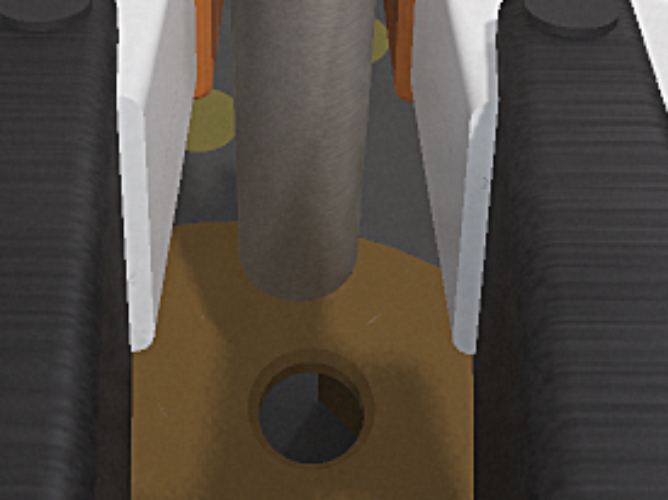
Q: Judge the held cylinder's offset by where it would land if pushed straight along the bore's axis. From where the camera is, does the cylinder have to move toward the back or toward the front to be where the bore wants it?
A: front
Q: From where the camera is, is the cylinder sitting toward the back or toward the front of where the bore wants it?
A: back
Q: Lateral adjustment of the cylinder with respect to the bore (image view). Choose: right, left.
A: Right
